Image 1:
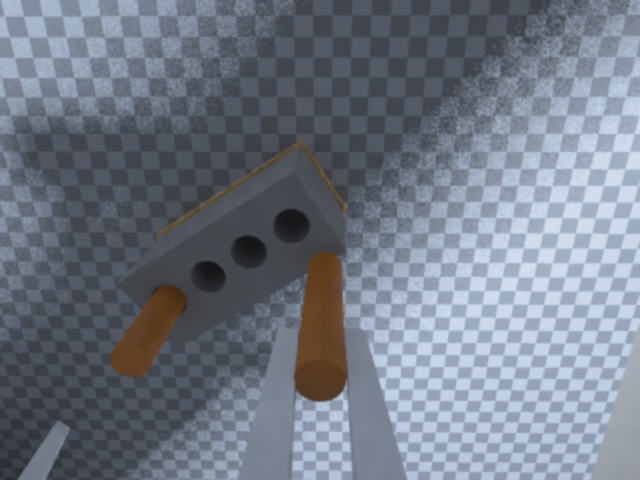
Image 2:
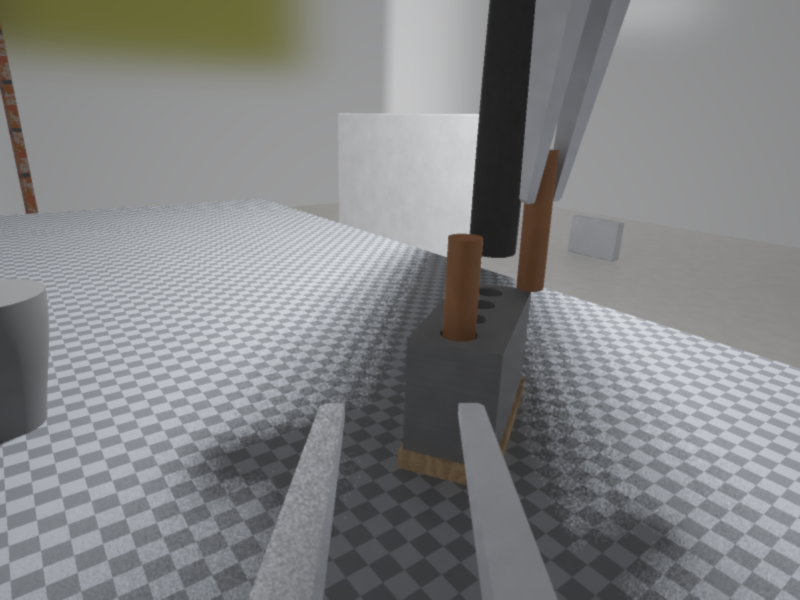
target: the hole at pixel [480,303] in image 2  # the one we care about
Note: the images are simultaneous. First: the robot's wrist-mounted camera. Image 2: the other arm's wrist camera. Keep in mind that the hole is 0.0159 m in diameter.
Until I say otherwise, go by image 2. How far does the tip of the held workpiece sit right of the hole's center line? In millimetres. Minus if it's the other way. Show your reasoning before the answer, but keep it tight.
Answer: Tip at (529, 287), hole at (480, 303)
Gap along the axis ≈ 4.6 mm
Pushed straight in, it lands at (528, 295)
Its miss has a component of 47.7 px right
Scale that way ≈ 1.88 px/mm
Offset = 47.7 / 1.88 = 25.4 mm
=> 25.4
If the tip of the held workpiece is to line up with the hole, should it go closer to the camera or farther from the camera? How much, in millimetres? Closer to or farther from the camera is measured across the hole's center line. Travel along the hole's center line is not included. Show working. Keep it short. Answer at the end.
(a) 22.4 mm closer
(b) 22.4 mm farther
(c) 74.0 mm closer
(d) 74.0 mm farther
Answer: Image 2: tip at (529, 287), hole at (480, 303)
Image 1: tip at (324, 267), hole at (248, 252)
Let g be the gap along the axis, d the offset away from image 2's camera, and s the offset to the right in image 2
s ≈ 25.4 mm
In image 2 it looks 11.2 mm out along the axis: 0.95 g + 0.32 d - 0.02 s = 11.2
In image 1 it looks -5.9 mm out along the axis: 0.43 g - 0.81 d + 0.4 s = -5.9
Solving: g = 4.8 mm, d = 22.4 mm
=> a
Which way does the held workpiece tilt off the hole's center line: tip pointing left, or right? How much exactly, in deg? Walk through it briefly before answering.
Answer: Tip at (529, 287)
50 mm back along its center line: (539, 196)
If it were straight, that would be at (540, 196)
The difference has a component of 1.3 px left
At about 1.97 px/mm, that's 1.3 / 1.97 = 0.7 mm
Its back end leans asin(0.7 / 50) = 1° that way, so its tip points right
=> right, 1°
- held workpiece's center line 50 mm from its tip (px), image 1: (321, 333)
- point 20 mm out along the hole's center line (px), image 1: (240, 272)
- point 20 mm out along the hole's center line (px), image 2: (483, 267)
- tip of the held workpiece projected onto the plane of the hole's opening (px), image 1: (324, 263)
